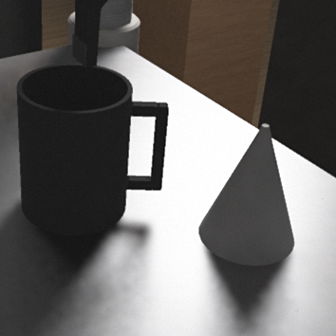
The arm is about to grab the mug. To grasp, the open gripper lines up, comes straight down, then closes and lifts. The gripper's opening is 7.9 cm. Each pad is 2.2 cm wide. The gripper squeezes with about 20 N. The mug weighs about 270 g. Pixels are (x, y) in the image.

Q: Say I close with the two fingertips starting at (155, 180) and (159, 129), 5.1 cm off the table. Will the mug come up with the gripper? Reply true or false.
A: true
